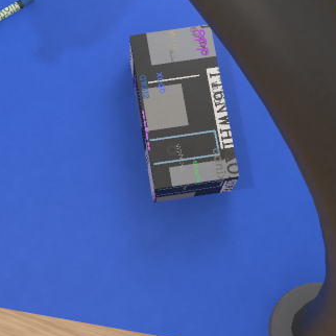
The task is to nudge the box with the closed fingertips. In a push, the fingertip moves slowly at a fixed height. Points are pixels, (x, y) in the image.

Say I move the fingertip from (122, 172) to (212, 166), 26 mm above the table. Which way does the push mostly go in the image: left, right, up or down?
right

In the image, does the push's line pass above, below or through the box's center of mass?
Below it

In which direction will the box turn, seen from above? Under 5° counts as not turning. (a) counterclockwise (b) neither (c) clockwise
a
